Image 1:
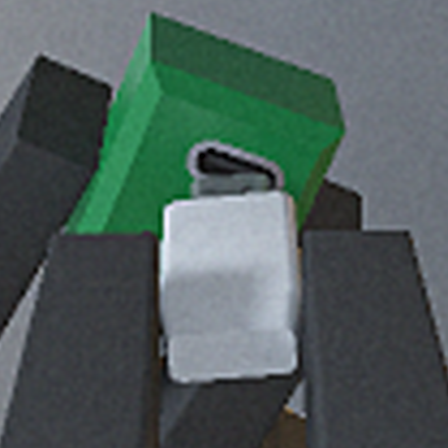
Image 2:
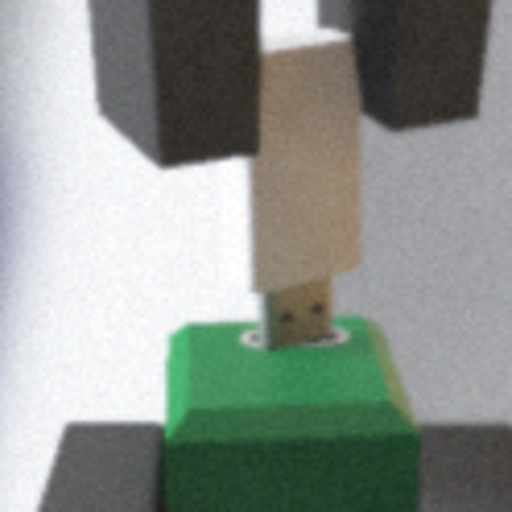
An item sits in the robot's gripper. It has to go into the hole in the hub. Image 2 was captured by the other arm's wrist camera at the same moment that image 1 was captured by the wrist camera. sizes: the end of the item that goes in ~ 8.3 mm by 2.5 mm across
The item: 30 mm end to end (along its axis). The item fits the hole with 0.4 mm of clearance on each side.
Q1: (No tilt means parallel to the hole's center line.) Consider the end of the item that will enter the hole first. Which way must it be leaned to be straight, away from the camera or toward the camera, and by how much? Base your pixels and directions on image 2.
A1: Toward the camera, 3°
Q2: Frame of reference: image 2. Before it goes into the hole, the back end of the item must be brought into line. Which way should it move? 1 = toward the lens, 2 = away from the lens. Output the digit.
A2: 2
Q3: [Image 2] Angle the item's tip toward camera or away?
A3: toward
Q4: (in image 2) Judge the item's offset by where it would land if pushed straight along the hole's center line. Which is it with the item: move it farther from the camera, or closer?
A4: Move it farther from the camera, 1.5 mm.
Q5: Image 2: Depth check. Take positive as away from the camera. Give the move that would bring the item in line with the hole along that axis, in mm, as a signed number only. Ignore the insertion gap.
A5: +1.5
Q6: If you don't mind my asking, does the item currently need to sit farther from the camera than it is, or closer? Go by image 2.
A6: farther
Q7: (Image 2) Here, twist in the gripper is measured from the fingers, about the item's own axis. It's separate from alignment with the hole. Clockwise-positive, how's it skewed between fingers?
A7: -5°
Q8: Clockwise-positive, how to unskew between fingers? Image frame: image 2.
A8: +5°
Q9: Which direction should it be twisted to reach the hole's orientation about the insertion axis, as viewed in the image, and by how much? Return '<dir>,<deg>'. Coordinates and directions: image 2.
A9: clockwise,28
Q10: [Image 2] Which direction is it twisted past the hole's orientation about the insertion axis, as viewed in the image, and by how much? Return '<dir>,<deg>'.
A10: counterclockwise,28
